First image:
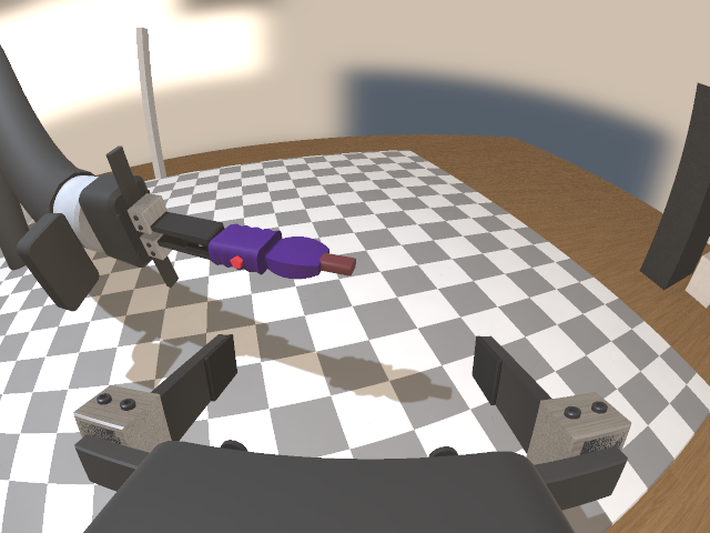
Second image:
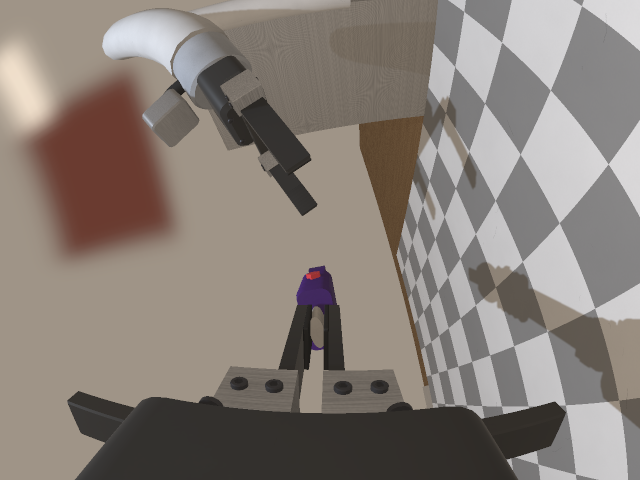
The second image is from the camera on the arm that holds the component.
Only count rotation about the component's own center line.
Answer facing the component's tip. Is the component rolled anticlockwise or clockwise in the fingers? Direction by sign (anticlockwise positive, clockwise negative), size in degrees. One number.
-11
